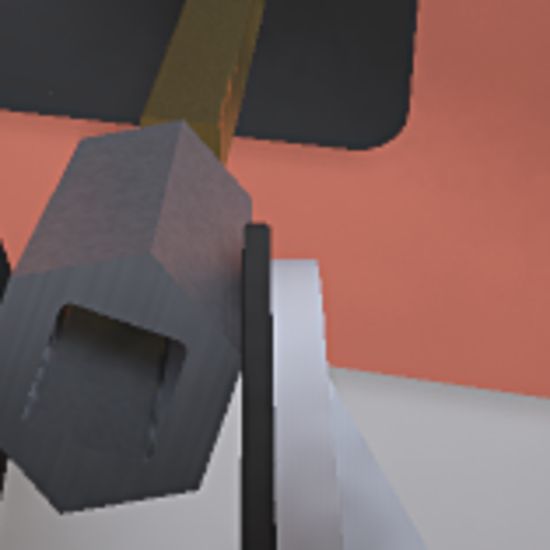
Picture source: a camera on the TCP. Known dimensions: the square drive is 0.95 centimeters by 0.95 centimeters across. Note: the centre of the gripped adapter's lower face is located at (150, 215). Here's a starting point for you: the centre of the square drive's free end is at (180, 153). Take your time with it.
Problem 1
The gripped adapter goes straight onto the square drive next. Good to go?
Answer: Not yet. Tilt the gripped adapter's rear end 20 degrees further from the camera, pivoting on its leading end. Turn it 17 degrees anticlockwise, as seen from its rear end. Shift the gripped adapter 1 mm to the right and 4 mm further from the camera. Then slide it straight on.
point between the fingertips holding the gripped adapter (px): (130, 274)
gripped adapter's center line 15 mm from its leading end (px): (125, 309)
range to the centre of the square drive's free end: 11.1 cm
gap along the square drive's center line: 13 mm
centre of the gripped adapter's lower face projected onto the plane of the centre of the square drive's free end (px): (179, 123)
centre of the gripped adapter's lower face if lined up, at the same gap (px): (151, 248)
